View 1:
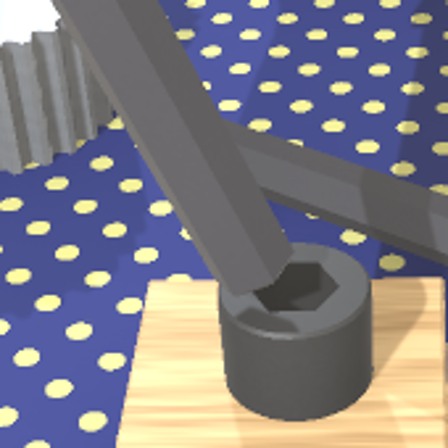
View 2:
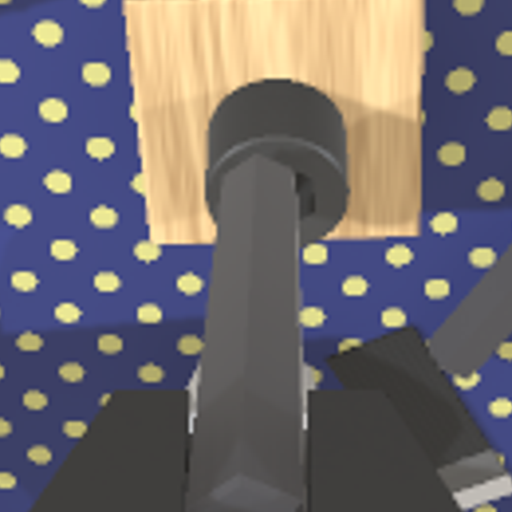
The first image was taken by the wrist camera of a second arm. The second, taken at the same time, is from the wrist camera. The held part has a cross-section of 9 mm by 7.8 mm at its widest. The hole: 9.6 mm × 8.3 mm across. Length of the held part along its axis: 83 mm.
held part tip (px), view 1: (257, 270)
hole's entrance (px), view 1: (293, 286)
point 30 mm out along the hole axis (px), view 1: (277, 29)
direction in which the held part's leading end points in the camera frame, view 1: [0.44, 0.71, 0.55]
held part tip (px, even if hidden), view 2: (260, 191)
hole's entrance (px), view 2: (277, 197)
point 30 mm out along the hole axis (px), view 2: (277, 381)
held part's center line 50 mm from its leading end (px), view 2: (253, 356)
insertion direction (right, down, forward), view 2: [0.00, -0.64, 0.77]
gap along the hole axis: 3 mm
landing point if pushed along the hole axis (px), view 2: (260, 172)
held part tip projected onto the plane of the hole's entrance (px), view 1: (259, 296)
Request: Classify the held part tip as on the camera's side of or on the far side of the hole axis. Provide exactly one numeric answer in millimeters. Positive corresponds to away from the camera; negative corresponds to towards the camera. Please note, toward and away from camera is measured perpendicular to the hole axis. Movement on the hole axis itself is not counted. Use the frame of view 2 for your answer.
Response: -3
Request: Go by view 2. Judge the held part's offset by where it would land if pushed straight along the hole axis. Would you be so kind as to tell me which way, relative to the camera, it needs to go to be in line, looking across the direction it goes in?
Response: Away from the camera
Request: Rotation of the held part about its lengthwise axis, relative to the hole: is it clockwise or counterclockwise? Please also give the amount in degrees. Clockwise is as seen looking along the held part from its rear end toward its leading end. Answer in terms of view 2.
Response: counterclockwise, 3°
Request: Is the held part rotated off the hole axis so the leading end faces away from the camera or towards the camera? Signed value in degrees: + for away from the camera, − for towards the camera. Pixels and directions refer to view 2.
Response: 21
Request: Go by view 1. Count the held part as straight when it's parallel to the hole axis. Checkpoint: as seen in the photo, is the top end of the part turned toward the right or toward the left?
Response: left
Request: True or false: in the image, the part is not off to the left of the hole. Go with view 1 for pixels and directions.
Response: False
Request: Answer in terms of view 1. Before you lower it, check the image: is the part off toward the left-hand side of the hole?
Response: Yes
